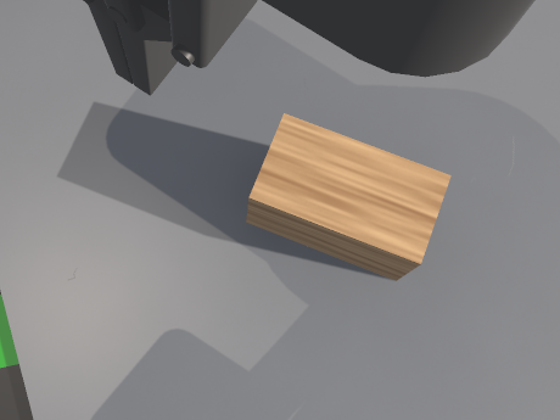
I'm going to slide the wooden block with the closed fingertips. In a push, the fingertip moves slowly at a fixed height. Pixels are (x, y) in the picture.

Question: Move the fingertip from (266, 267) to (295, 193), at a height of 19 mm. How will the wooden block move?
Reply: It slides, and turns clockwise by about 25° (seen from above).
